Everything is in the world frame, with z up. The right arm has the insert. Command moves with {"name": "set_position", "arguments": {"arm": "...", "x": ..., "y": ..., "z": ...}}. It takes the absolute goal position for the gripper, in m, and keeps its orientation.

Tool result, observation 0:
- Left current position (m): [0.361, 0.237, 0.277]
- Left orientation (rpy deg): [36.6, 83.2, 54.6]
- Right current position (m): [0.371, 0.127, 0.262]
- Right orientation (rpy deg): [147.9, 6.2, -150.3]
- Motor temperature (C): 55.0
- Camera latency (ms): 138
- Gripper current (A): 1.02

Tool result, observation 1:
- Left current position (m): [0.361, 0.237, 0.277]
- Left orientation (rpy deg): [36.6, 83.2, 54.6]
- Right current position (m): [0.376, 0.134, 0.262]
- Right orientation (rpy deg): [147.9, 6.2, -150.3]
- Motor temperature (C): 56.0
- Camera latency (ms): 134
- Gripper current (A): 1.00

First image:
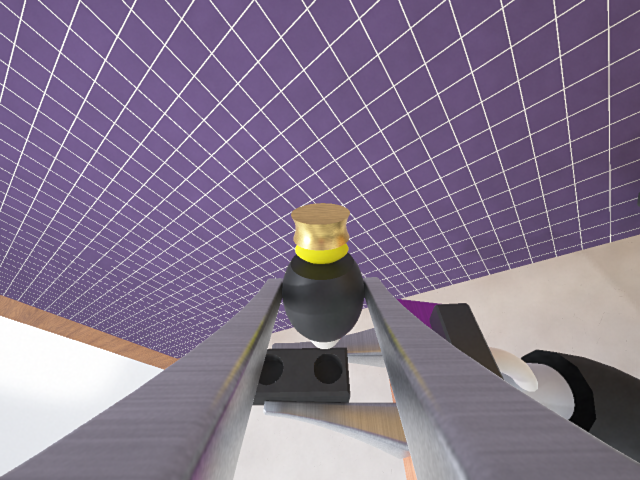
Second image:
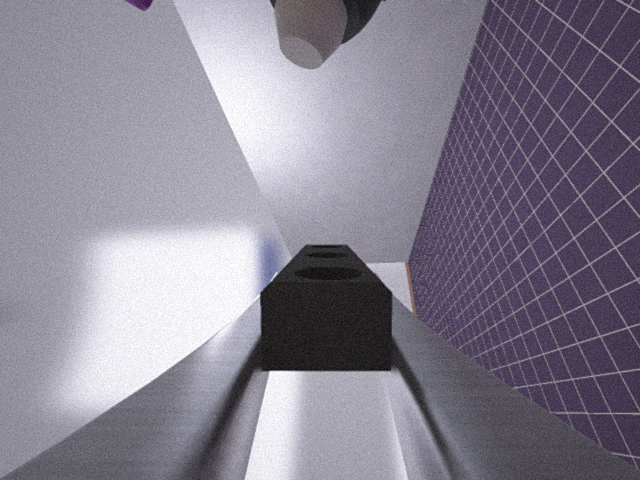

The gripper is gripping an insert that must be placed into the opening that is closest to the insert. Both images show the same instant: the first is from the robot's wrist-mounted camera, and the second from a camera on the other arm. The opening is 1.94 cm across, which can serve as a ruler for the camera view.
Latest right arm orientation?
[147.9, 6.2, -150.3]
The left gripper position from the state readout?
[0.361, 0.237, 0.277]
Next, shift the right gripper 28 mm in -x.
{"name": "set_position", "arguments": {"arm": "right", "x": 0.348, "y": 0.134, "z": 0.262}}
